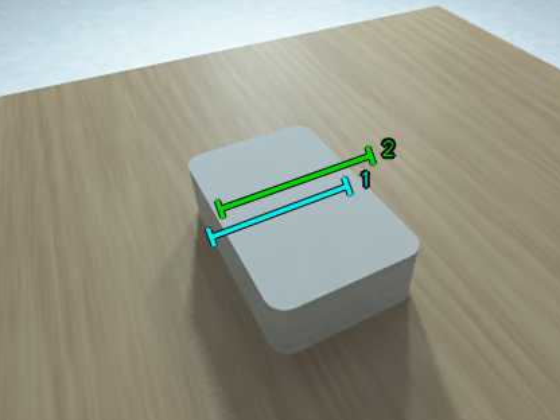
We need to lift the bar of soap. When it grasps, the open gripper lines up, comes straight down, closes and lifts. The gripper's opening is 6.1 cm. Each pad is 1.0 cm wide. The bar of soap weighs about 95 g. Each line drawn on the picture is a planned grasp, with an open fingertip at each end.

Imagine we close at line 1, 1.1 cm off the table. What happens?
It's held firmly, and lifts cleanly.
